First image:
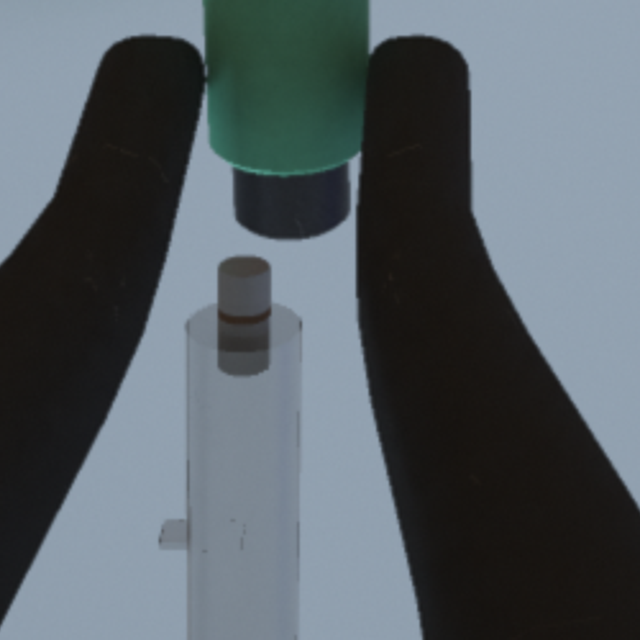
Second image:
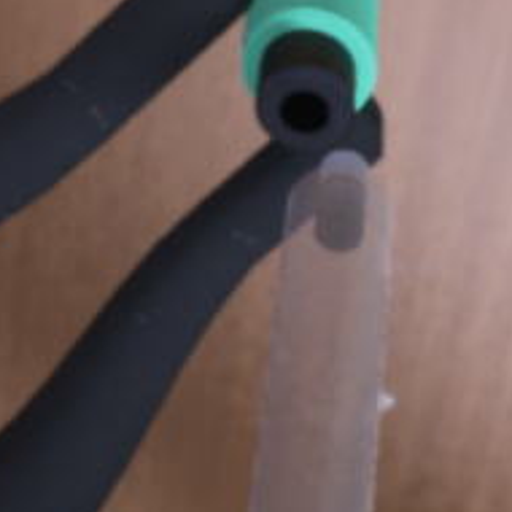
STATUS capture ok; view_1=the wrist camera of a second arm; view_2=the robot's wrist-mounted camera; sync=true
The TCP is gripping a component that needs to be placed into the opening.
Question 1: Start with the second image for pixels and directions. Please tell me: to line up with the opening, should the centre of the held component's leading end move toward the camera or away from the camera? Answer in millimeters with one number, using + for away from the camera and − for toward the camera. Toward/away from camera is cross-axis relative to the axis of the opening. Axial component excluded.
-1.6
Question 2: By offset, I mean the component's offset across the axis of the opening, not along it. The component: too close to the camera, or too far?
Too far
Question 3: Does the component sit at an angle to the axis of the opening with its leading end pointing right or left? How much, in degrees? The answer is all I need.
Right, 2 degrees
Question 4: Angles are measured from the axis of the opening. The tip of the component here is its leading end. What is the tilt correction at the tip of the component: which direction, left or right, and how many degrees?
Left, 2°
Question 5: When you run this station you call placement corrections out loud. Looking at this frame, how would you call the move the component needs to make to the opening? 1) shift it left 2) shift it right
1
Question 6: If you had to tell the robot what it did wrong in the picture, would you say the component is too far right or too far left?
I'd say it's too far right.
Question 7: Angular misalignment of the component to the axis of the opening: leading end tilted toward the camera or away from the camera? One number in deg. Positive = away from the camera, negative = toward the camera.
-4
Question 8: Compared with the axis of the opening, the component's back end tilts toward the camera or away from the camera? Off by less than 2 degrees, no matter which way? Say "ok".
Away
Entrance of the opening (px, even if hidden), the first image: (292, 215)
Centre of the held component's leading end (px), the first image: (244, 266)
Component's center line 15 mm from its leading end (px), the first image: (243, 458)
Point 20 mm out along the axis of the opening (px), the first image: (299, 464)
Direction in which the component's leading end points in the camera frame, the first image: [0.03, -0.97, -0.23]
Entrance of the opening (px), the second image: (304, 112)
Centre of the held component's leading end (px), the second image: (345, 168)
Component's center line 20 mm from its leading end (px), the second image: (326, 352)
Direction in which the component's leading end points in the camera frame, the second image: [0.03, -0.82, 0.57]
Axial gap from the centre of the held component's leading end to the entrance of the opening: 4.6 mm
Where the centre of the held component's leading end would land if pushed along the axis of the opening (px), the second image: (347, 133)
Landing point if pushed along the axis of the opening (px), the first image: (241, 207)
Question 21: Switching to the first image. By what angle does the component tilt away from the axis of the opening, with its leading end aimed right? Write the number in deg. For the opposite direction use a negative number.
+2
